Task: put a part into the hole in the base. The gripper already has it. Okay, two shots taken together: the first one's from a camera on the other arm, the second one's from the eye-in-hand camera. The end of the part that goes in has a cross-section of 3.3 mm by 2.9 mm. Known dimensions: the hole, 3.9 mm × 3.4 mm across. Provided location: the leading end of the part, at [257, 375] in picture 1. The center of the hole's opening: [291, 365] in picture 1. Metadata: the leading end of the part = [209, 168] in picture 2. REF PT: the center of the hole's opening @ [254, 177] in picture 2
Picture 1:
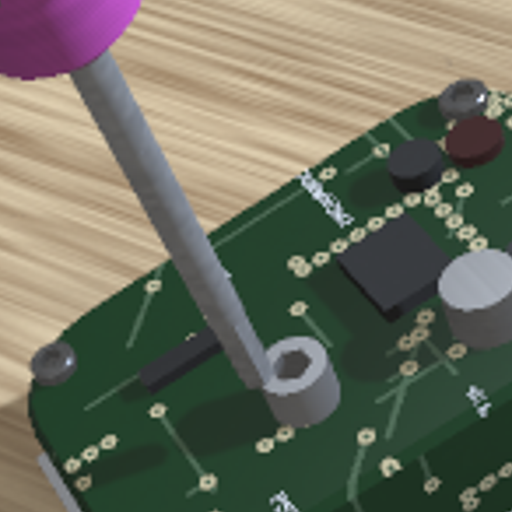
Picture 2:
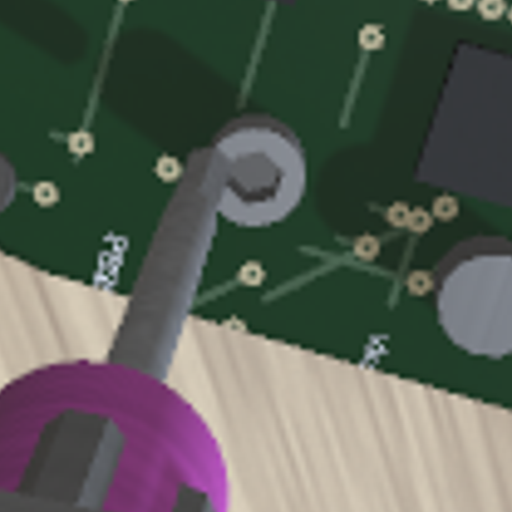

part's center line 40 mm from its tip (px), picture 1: [100, 83]
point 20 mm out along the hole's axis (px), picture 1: [222, 212]
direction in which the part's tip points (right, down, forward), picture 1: [0.39, 0.42, 0.82]
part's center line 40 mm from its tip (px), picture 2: [119, 414]
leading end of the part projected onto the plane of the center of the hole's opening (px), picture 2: [209, 164]
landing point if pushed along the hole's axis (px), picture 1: [261, 383]

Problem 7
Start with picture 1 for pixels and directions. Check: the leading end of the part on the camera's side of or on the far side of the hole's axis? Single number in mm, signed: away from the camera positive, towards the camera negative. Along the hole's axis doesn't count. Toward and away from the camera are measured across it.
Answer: -0.5

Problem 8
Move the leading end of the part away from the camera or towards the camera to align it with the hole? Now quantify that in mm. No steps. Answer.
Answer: away, 0.5 mm

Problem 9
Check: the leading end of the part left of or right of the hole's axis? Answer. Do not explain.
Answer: left

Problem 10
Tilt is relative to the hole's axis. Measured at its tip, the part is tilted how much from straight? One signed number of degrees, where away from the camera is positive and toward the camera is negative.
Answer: +7°

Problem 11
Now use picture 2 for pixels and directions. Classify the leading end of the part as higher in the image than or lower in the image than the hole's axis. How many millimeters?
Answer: higher, 0.8 mm
